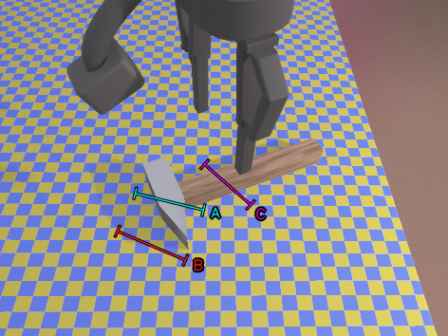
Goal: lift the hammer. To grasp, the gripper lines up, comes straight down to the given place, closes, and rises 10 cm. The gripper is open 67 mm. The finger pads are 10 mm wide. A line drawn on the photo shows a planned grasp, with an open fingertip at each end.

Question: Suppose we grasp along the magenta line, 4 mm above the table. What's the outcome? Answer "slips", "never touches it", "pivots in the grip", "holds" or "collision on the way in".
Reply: pivots in the grip
